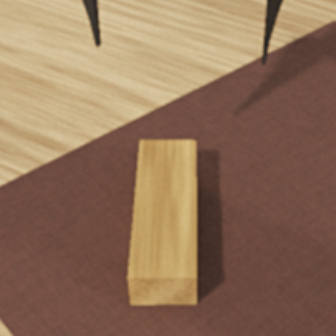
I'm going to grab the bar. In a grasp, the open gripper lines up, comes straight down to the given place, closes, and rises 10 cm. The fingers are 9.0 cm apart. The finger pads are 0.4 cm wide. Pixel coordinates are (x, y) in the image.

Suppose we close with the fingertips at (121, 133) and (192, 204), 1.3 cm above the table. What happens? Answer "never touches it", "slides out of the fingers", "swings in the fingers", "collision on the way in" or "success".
collision on the way in
